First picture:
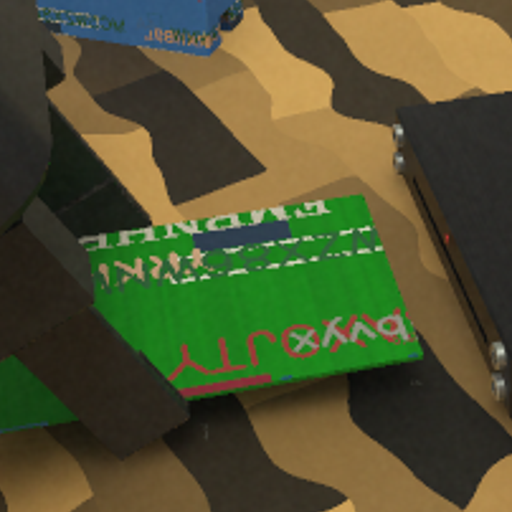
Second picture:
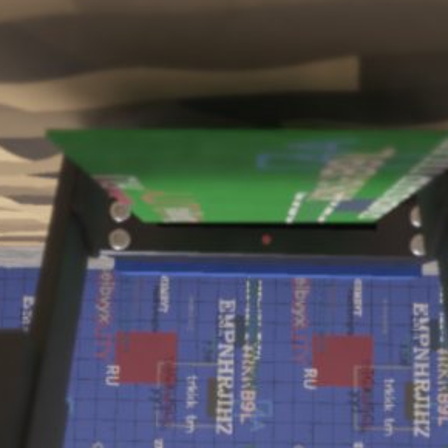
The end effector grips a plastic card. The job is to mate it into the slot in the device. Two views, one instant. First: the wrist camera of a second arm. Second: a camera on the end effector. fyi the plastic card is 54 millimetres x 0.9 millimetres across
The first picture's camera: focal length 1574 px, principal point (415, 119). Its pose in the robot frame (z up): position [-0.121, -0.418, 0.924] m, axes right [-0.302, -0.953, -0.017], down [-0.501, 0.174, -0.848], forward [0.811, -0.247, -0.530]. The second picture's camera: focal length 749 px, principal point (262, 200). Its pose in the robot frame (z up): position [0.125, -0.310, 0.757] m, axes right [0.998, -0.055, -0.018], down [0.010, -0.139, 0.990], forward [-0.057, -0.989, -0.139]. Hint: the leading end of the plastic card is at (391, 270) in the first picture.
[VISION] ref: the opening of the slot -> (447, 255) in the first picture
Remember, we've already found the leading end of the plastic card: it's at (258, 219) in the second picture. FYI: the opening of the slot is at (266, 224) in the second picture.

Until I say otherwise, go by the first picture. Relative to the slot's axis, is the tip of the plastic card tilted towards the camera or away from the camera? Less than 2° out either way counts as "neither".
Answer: neither

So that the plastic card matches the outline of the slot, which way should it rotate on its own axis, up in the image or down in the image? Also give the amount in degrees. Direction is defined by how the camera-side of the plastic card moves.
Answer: Down, 1°

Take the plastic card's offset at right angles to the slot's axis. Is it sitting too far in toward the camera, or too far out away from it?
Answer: Too far in toward the camera

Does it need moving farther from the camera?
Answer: Yes.
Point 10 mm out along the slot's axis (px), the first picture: (398, 263)
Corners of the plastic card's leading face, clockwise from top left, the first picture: (364, 197), (422, 350), (422, 354), (364, 200)
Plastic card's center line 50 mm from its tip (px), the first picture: (132, 313)
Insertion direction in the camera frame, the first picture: [0.97, -0.14, 0.20]
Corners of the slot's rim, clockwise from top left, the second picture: (157, 218), (375, 222), (375, 230), (157, 226)
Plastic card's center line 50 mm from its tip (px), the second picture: (262, 183)
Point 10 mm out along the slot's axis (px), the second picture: (266, 219)
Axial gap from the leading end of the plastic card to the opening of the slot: 12 mm
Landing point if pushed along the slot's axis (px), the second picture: (258, 225)
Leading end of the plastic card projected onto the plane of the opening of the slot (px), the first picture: (450, 260)

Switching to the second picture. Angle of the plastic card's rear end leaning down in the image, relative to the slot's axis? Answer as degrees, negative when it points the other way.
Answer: -1

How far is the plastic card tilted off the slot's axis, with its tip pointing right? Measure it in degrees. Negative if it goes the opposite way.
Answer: -1

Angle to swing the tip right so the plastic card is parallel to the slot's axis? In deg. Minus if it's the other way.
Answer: +1
